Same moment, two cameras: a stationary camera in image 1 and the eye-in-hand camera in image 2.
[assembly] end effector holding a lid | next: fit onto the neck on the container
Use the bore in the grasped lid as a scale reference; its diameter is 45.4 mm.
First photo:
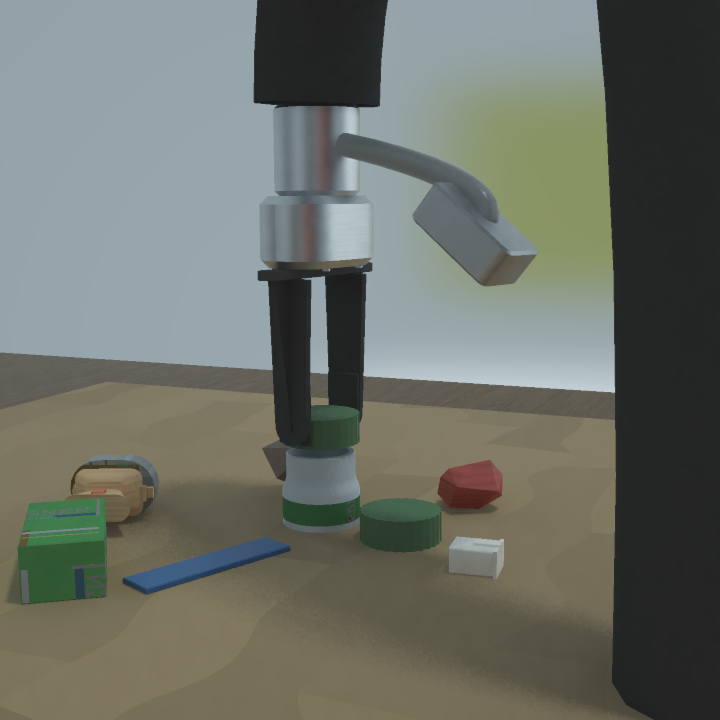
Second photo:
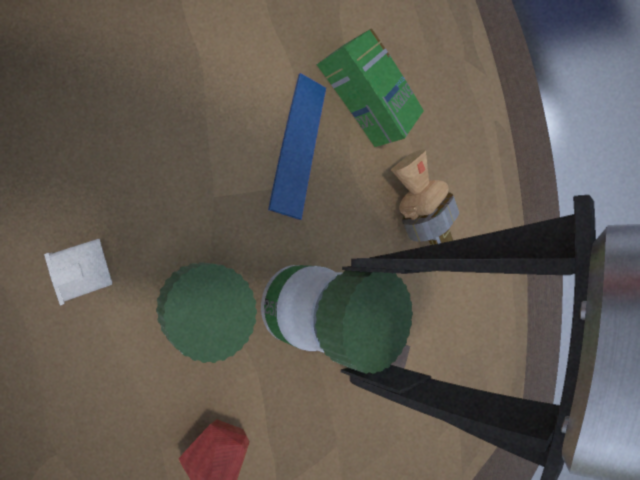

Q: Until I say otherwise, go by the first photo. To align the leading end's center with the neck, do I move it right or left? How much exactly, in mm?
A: left, 0.1 mm
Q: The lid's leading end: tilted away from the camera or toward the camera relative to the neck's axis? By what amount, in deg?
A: 0°
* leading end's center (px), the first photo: (320, 441)
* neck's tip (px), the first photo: (320, 450)
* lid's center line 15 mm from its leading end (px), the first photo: (320, 417)
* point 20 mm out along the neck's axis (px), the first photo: (320, 419)
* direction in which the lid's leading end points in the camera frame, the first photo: [0.01, 0.99, 0.15]
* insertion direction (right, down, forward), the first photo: [0.01, 0.99, 0.15]
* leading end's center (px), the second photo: (354, 317)
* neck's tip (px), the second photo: (345, 315)
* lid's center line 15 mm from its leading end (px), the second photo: (376, 321)
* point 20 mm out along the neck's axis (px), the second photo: (374, 321)
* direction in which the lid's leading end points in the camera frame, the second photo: [-0.63, 0.02, 0.78]
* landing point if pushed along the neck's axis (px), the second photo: (345, 315)
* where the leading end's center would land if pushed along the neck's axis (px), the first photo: (320, 450)
